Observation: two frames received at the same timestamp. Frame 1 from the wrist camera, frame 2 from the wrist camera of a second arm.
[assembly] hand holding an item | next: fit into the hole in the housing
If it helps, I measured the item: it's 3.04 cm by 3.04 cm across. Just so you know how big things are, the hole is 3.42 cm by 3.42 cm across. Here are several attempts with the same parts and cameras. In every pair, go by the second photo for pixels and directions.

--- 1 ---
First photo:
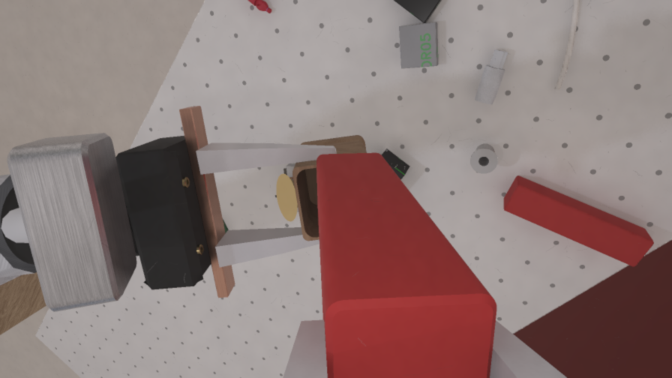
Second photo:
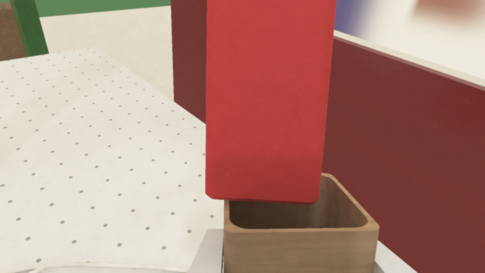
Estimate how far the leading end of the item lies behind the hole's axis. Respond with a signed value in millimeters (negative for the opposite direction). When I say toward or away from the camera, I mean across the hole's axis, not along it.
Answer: 5.9
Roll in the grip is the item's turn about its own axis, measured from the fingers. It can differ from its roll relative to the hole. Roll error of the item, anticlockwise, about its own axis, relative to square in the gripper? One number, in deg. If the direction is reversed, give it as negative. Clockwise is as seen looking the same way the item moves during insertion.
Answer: 0.0
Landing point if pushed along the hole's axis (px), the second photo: (261,186)
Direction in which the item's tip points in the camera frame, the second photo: [-0.04, 0.98, 0.20]

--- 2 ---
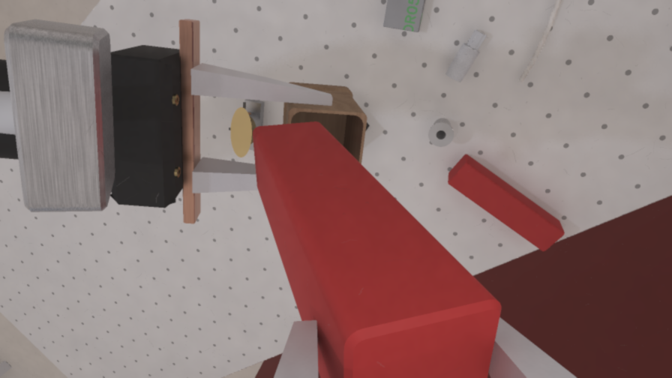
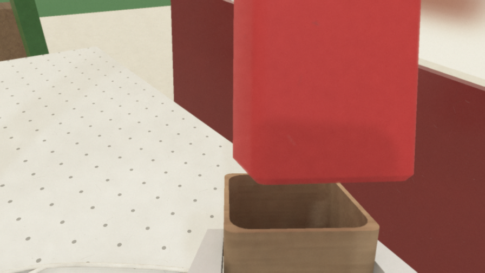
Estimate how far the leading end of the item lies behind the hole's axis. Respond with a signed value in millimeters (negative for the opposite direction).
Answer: -17.0
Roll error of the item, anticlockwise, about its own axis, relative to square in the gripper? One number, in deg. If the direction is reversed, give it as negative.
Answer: -0.4
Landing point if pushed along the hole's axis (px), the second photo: (304,229)
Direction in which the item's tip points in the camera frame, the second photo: [-0.01, 1.00, 0.06]

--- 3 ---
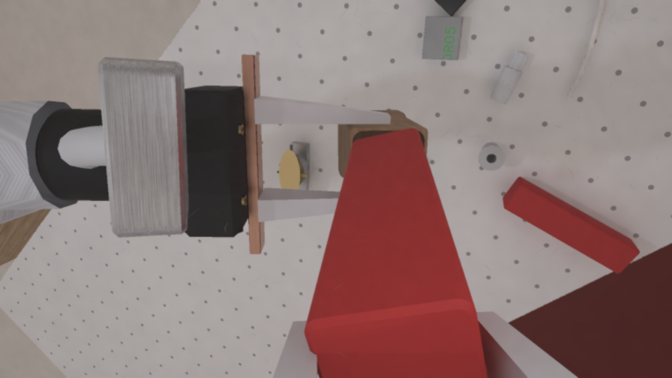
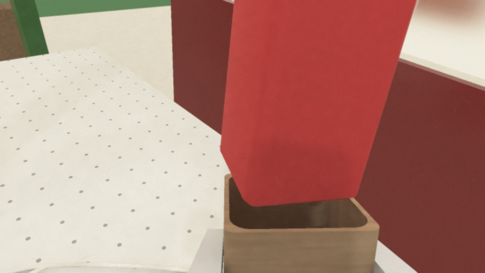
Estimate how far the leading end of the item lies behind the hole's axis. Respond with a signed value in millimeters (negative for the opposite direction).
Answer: -0.6
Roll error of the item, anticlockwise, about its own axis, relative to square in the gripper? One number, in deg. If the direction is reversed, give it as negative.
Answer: 13.6
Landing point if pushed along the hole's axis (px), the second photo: (280,196)
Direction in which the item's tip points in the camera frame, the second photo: [-0.12, 0.91, 0.39]

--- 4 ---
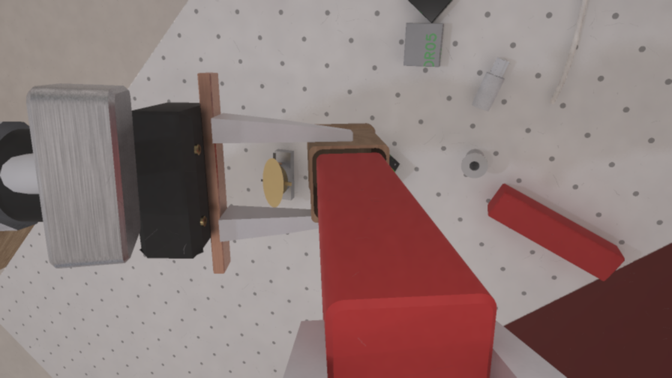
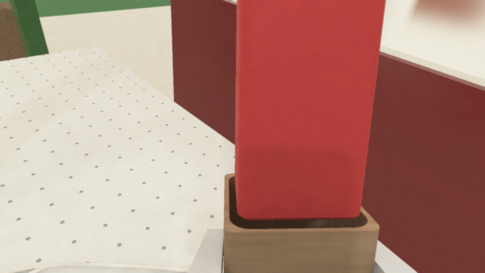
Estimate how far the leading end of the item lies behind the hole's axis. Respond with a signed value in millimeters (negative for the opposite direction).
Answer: 0.0
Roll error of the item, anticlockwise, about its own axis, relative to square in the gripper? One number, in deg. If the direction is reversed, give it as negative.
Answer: 0.0
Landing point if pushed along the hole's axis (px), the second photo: (288,196)
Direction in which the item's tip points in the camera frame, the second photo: [-0.02, 0.97, 0.24]

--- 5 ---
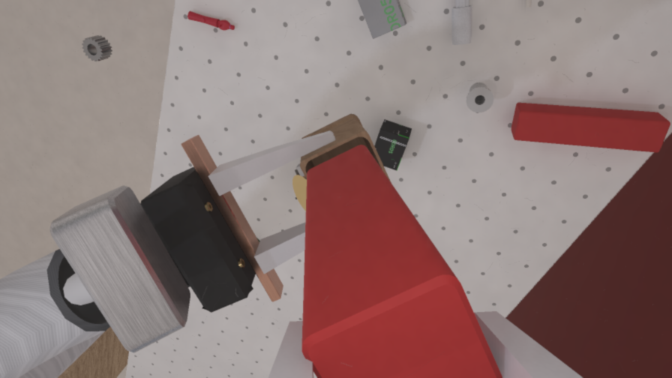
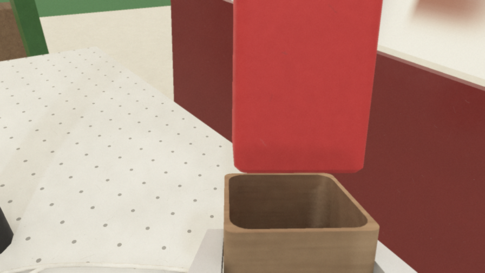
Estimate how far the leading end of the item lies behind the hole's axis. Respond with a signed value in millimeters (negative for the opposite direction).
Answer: -0.9
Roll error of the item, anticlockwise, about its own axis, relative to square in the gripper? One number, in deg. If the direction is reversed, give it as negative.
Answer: 25.0
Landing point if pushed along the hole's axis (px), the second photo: (286,197)
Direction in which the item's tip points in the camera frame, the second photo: [-0.02, 0.97, 0.24]

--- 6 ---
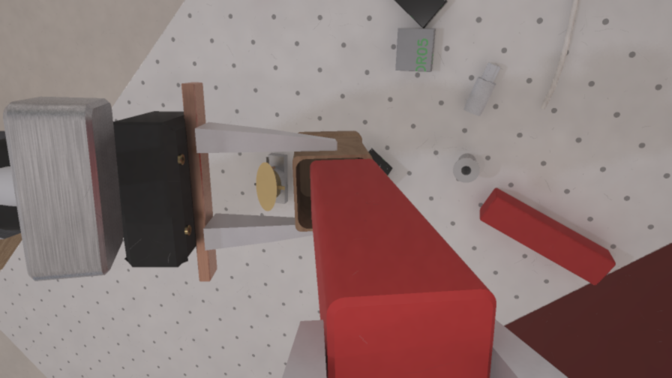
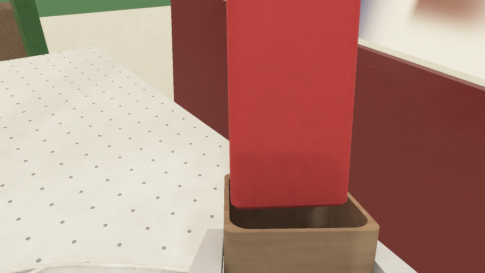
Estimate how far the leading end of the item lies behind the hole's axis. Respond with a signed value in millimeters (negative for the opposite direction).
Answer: 4.2
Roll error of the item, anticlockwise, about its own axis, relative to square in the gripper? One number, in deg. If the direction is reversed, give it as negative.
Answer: 0.0
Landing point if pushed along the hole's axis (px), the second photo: (280,189)
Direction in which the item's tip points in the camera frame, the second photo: [0.01, 0.98, 0.22]
